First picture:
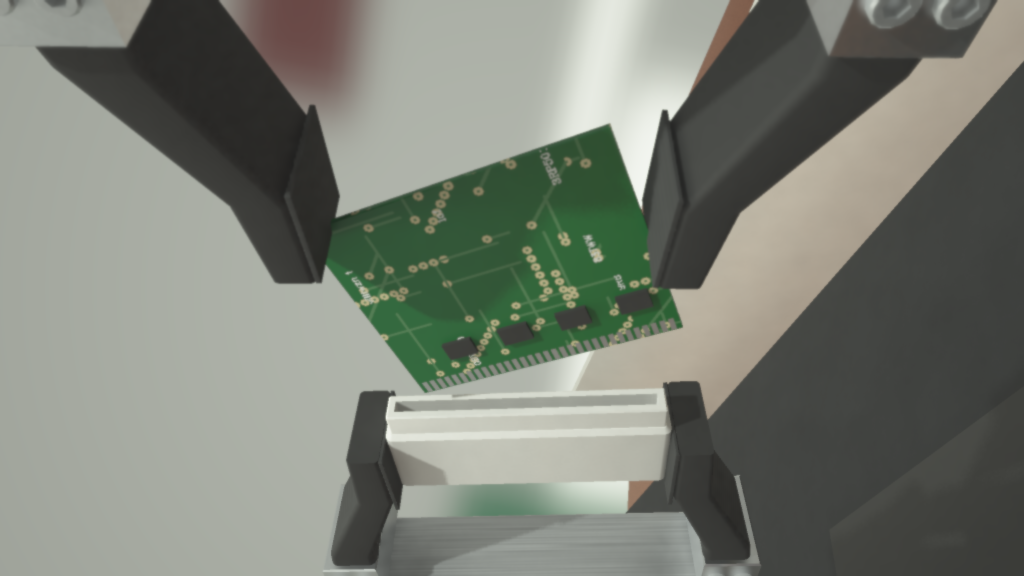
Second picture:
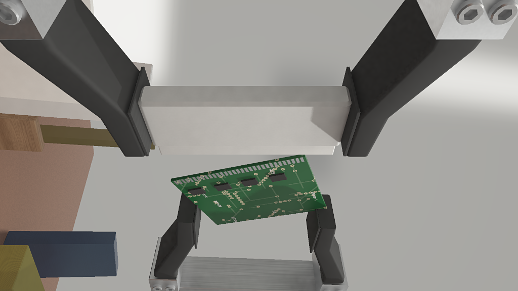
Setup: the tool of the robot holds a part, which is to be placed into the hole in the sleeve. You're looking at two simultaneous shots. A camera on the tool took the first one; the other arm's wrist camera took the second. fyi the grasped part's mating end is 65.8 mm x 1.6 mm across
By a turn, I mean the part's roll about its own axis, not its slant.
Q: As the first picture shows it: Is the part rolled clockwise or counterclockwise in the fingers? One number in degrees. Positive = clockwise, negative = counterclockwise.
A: 1
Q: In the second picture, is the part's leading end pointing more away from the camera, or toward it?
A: toward
